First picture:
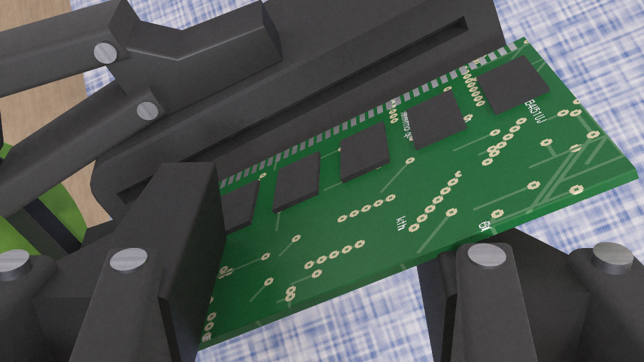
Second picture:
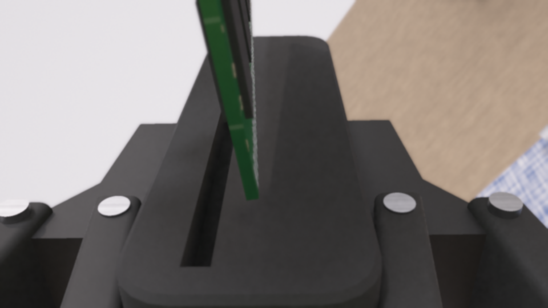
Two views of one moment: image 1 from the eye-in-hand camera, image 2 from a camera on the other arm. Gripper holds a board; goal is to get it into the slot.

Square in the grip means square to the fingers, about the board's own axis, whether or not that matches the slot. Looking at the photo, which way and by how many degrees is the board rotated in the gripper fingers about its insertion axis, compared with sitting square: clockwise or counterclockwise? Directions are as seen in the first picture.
counterclockwise, 26°
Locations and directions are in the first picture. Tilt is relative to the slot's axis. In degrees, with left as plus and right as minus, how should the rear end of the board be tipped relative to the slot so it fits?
-10°
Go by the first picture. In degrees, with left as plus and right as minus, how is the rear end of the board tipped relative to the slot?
+10°
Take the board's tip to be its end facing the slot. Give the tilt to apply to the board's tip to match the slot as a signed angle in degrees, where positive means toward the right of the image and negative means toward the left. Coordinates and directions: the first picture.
-10°
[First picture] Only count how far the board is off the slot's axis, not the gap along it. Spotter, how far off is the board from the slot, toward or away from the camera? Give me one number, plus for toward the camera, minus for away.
-2 mm
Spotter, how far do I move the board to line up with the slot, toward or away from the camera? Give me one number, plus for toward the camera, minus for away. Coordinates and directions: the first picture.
+2 mm
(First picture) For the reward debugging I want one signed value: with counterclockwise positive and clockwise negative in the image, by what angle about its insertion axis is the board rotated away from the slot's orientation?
3°
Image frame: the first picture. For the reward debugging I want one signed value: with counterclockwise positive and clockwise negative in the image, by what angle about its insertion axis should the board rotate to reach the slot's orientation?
-3°
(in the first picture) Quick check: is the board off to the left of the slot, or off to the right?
It's off to the right.
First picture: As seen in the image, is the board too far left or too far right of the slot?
Too far right
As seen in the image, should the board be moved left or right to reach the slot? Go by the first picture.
Left
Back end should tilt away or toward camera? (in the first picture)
away
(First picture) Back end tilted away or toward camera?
toward
